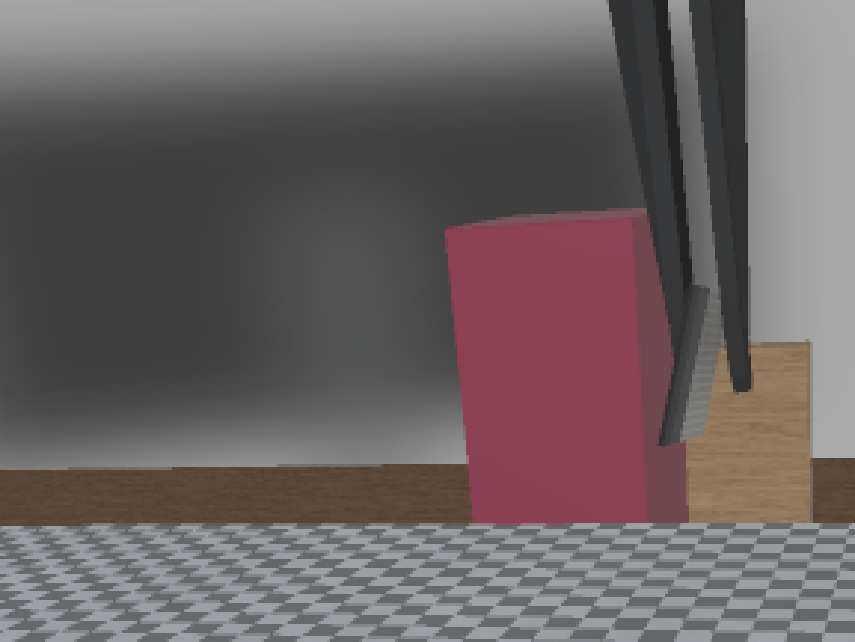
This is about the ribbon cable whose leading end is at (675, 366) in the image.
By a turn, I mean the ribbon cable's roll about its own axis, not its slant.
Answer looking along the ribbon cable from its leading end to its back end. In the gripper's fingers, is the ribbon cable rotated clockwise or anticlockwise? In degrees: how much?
clockwise, 20°
